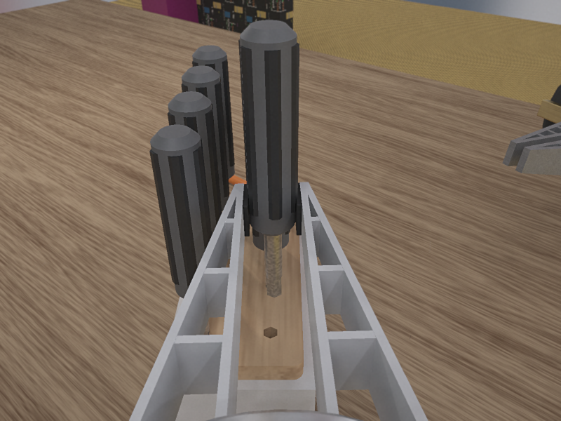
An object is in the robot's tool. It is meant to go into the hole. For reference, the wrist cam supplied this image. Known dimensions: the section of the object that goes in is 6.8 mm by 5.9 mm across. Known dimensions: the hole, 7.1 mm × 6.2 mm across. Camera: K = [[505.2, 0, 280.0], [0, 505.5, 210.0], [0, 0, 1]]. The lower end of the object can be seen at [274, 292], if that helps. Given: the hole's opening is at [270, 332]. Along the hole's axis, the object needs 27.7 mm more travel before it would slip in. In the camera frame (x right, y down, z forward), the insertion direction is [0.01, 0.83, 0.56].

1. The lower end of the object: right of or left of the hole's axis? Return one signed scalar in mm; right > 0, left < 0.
+2.1
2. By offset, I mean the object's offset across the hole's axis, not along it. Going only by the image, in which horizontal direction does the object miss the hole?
Rightward
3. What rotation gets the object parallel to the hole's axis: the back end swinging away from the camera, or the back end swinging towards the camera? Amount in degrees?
0°
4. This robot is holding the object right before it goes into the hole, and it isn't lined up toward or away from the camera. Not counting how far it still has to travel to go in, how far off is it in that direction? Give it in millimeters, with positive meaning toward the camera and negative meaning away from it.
+3.3 mm
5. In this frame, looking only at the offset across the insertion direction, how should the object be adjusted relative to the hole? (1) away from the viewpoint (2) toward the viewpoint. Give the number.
1
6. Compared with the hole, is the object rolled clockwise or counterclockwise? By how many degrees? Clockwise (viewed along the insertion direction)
counterclockwise, 2°
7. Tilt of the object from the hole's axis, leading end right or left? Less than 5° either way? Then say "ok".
ok
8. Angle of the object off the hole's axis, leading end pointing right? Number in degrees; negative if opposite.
0
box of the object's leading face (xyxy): [268, 288, 280, 297]
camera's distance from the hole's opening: 23.5 cm
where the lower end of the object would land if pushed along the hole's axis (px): [275, 338]
